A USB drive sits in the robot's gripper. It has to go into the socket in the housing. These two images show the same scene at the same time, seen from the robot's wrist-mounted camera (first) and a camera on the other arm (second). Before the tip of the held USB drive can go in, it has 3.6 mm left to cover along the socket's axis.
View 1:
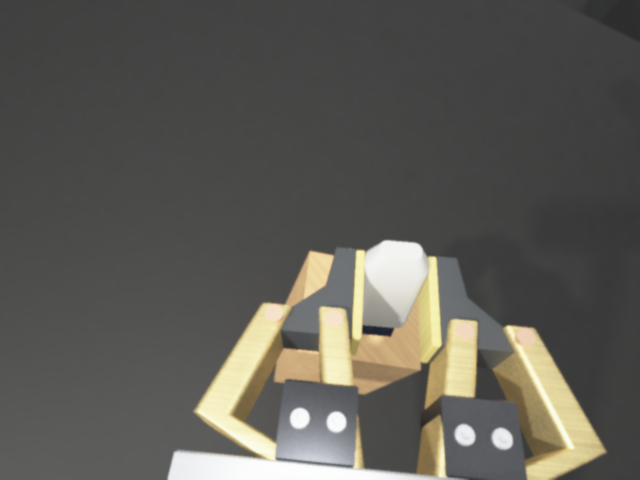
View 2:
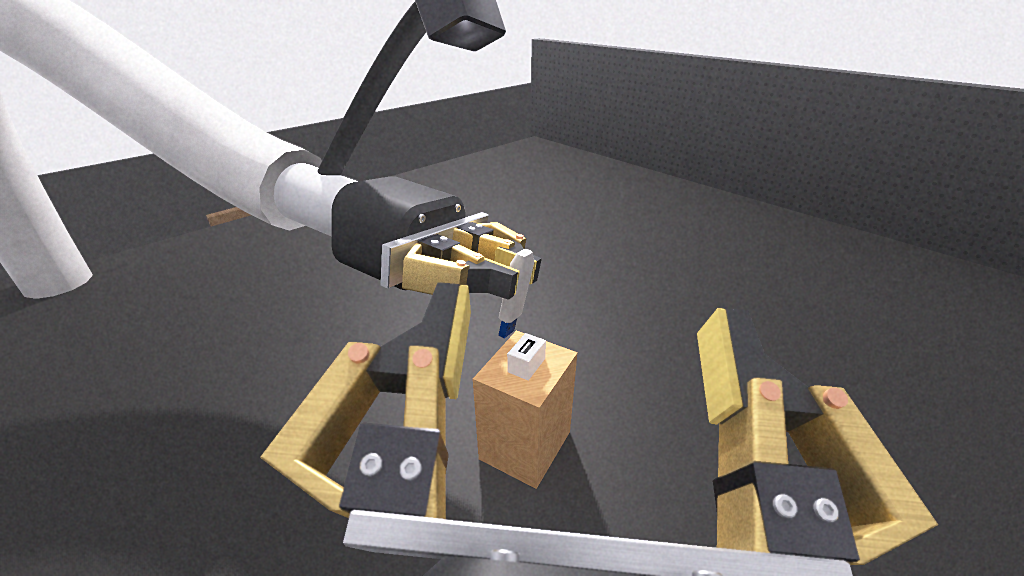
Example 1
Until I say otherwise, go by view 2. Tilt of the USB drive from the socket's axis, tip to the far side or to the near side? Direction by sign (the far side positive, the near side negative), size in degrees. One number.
-7

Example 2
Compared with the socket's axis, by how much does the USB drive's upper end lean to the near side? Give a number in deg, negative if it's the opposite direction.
-7

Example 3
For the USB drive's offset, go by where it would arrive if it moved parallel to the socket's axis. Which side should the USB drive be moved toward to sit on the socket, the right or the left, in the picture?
right

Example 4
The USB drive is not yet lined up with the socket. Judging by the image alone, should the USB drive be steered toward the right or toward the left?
Toward the right

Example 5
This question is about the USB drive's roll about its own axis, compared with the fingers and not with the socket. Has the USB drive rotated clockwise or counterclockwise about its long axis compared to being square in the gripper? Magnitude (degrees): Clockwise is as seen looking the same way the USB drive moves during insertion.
0°

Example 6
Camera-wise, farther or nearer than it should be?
Farther

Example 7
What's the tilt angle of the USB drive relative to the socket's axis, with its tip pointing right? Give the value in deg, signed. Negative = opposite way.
-12

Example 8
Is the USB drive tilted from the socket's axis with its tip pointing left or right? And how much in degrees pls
left, 12°

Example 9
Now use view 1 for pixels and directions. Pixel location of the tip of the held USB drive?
(374, 330)

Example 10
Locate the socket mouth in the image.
(374, 297)

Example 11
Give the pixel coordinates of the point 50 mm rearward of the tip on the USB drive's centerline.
(399, 255)

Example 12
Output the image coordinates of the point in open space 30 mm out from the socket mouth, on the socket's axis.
(404, 266)

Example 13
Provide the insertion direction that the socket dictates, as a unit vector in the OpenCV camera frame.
[-0.22, 0.44, 0.87]

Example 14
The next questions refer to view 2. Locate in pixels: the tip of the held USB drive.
(506, 333)

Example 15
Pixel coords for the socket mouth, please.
(527, 346)

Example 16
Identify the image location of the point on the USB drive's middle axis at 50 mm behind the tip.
(523, 256)

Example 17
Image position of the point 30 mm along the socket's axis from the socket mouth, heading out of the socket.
(527, 304)

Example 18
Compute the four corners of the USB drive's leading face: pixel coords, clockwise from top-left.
(497, 335), (508, 327), (514, 330), (504, 338)

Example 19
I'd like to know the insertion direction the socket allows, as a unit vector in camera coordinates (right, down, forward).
[0.01, 0.83, 0.56]

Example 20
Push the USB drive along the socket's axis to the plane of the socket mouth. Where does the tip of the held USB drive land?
(506, 338)

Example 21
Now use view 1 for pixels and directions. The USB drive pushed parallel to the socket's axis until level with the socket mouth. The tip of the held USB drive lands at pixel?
(371, 332)
